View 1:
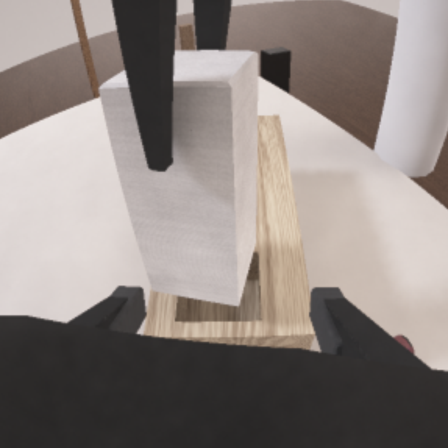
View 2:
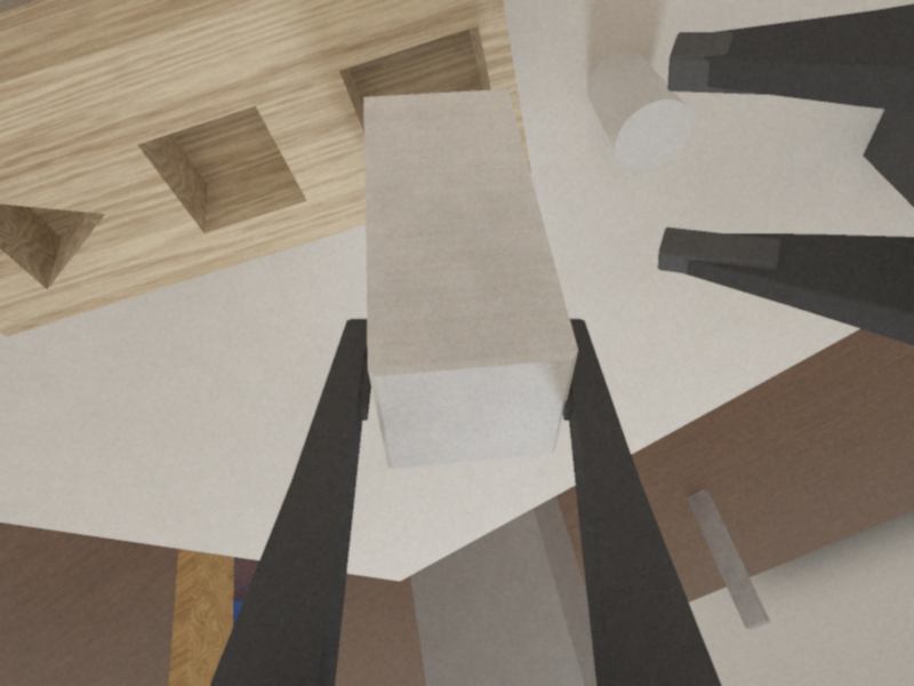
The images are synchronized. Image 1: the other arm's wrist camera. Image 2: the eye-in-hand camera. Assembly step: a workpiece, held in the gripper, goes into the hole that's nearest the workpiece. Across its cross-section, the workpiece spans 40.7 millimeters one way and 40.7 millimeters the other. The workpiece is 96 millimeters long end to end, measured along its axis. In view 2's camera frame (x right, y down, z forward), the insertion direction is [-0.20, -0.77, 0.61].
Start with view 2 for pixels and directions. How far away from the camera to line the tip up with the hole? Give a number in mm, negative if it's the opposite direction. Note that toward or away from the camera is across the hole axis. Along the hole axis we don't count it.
-5
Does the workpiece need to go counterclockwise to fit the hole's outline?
Yes
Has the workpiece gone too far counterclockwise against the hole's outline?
No
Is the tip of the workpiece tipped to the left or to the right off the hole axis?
Right
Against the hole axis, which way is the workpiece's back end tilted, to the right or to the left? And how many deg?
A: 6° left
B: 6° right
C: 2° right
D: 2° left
A
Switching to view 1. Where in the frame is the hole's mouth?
(219, 285)
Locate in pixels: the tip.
(206, 267)
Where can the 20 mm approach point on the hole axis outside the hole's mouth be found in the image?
(215, 261)
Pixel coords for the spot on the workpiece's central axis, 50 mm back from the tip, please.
(196, 180)
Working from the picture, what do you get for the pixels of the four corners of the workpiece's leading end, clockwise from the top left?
(182, 235), (253, 245), (236, 305), (156, 290)
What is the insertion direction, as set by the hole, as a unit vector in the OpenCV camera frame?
[0.02, 0.65, 0.76]
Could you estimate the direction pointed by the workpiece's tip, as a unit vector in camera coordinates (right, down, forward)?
[0.01, 0.72, 0.69]
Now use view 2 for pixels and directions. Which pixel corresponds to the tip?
(438, 151)
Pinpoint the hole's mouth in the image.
(427, 111)
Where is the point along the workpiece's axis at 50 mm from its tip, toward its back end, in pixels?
(453, 267)
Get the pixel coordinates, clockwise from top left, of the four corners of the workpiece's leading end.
(368, 98), (502, 90), (497, 197), (382, 204)
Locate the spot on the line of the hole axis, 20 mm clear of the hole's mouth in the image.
(438, 147)
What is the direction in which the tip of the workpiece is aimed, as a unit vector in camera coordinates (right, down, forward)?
[-0.11, -0.78, 0.61]
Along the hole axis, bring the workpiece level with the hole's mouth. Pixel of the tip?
(429, 123)
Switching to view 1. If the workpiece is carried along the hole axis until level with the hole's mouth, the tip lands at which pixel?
(210, 284)
